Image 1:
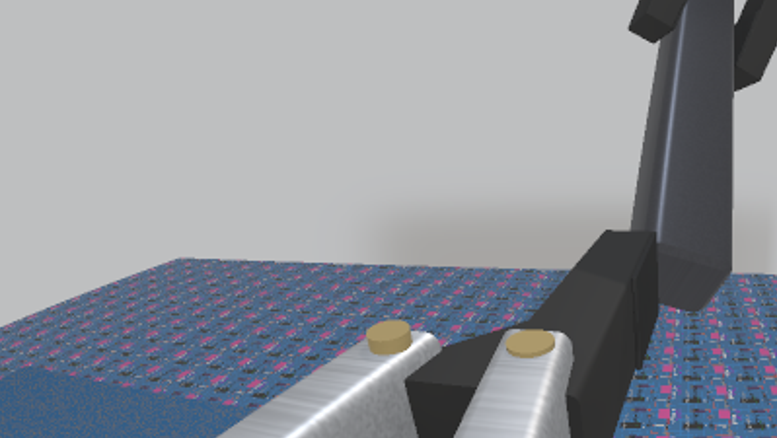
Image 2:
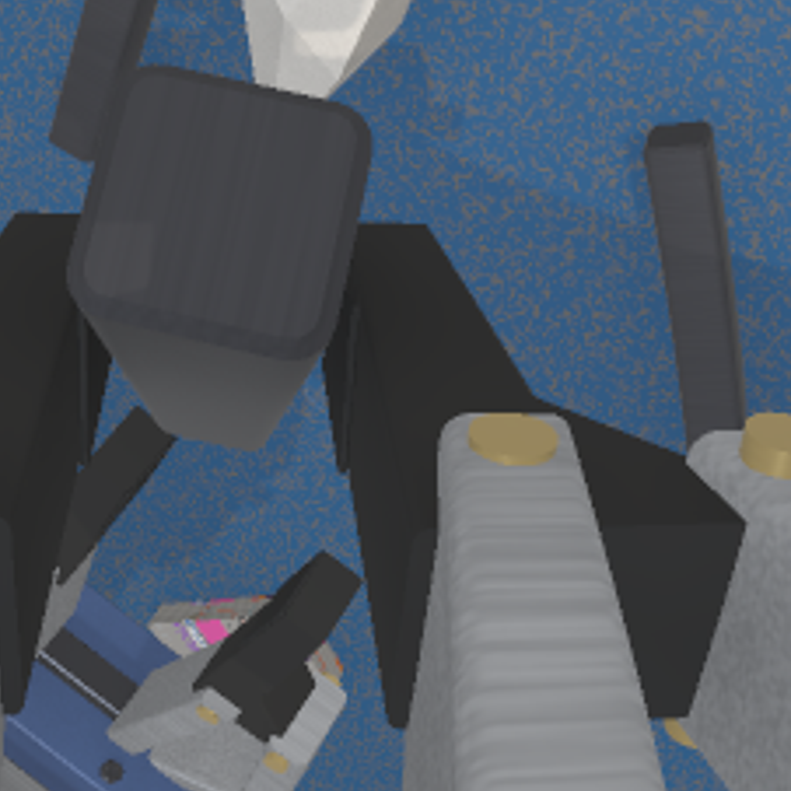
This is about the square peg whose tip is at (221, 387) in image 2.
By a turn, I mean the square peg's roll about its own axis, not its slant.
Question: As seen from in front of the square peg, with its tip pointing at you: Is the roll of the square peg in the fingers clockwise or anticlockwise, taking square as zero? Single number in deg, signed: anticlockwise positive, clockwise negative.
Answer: 12
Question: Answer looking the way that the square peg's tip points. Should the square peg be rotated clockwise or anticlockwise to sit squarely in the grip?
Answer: anticlockwise
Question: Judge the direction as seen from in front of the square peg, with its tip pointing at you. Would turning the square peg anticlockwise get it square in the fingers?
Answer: no
